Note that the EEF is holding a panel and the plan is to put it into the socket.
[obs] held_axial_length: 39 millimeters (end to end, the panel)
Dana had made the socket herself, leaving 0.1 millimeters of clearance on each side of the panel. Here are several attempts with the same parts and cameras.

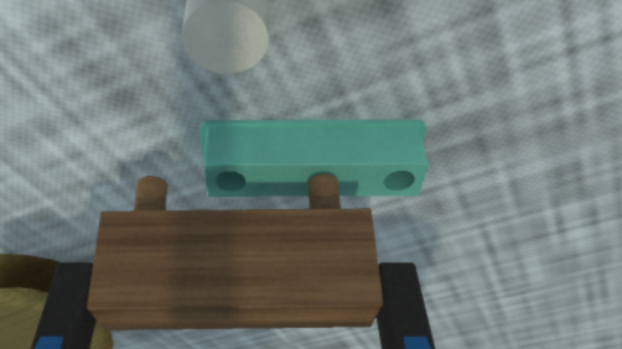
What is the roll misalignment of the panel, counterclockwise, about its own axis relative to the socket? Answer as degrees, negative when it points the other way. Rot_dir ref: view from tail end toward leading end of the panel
0
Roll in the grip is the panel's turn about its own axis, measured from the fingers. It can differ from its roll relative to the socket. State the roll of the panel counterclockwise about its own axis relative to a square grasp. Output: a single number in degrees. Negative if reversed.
0
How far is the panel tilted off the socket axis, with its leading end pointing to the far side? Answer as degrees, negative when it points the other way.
-10
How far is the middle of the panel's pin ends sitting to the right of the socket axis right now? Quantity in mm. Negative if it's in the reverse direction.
-21.7
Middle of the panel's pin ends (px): (237, 181)
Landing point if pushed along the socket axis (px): (237, 178)

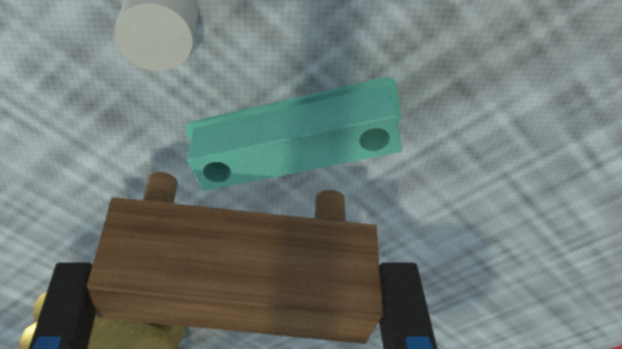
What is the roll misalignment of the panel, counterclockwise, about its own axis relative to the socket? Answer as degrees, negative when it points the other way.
-22
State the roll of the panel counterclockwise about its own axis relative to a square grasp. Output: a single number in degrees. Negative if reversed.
-5
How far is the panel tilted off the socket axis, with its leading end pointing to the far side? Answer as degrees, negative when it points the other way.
-7
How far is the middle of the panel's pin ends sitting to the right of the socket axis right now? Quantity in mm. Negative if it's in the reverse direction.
-13.5
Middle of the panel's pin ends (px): (246, 188)
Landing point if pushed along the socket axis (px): (248, 162)

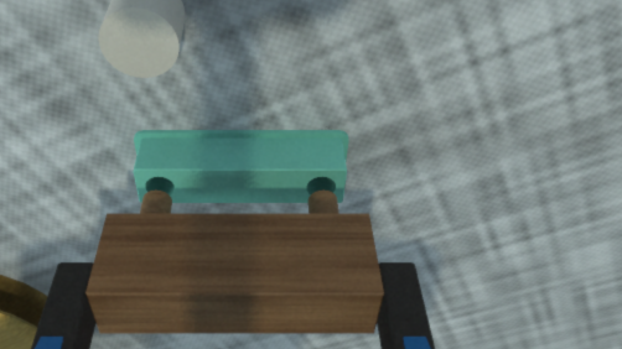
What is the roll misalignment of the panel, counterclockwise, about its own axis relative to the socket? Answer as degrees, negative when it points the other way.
0
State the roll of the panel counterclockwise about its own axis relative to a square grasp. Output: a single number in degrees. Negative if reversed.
0
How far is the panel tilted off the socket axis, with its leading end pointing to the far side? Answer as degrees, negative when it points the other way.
0
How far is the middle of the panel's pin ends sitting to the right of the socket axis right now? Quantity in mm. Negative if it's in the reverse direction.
0.0
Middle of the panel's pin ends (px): (240, 199)
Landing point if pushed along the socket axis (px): (240, 187)

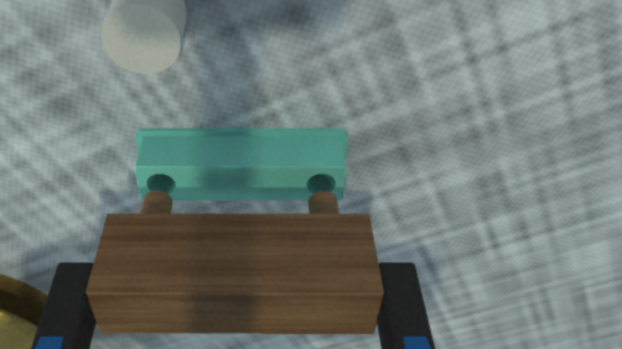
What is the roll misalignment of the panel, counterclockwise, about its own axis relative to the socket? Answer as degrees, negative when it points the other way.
0
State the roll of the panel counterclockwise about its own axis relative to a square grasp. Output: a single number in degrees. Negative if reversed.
0
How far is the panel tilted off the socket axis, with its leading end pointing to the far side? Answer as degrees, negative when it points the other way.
0
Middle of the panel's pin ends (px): (240, 199)
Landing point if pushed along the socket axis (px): (241, 184)

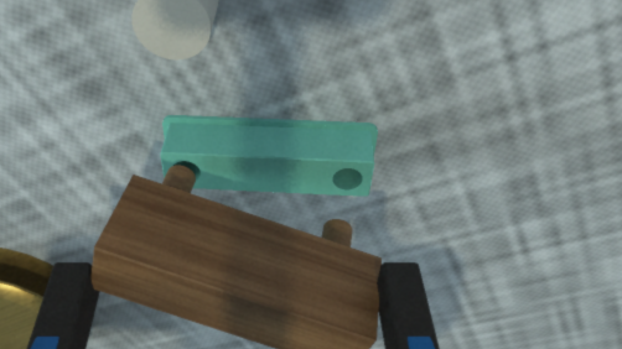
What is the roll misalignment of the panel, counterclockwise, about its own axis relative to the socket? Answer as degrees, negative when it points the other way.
-15
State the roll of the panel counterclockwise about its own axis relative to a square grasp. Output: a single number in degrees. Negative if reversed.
-15
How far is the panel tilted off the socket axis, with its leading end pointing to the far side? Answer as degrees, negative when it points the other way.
0
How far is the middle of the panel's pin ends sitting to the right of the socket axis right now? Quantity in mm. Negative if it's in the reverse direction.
-1.0
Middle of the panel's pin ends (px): (260, 201)
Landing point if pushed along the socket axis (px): (262, 183)

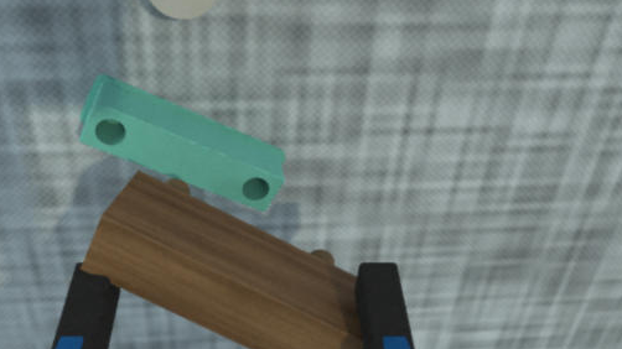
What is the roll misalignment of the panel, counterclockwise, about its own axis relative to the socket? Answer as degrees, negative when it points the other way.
3
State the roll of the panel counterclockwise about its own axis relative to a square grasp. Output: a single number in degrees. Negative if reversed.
-25
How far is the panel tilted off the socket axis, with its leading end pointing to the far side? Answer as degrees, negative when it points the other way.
9
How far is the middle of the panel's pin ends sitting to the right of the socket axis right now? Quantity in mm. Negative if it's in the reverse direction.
17.7
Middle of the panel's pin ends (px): (249, 225)
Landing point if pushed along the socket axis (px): (245, 198)

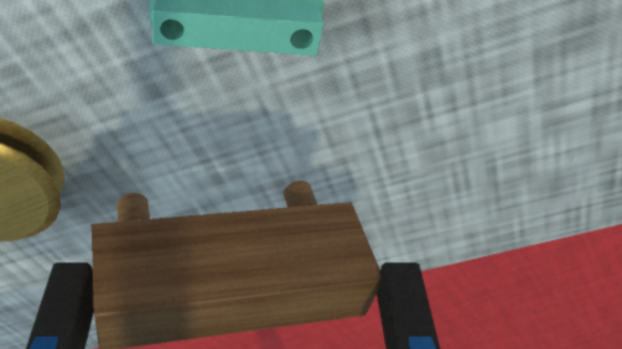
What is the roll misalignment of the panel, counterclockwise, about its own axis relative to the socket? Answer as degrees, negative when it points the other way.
-1
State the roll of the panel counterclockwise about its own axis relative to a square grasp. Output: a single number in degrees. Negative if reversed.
-8
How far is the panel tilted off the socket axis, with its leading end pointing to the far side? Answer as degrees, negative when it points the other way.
-1
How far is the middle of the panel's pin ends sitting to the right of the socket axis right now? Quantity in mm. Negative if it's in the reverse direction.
-7.2
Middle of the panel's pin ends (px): (217, 195)
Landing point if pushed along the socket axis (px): (218, 48)

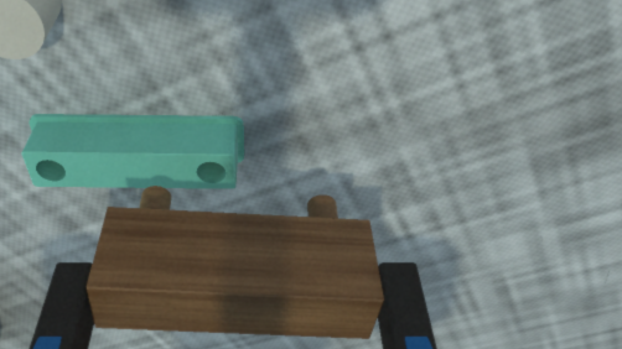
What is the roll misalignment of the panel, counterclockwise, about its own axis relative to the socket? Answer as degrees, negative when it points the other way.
-4
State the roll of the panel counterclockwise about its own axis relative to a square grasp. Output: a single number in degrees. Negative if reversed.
-4
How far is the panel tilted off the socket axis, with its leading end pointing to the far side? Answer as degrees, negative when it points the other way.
1
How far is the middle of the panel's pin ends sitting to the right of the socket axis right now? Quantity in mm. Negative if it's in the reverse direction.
32.6
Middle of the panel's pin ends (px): (239, 199)
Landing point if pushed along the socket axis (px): (241, 180)
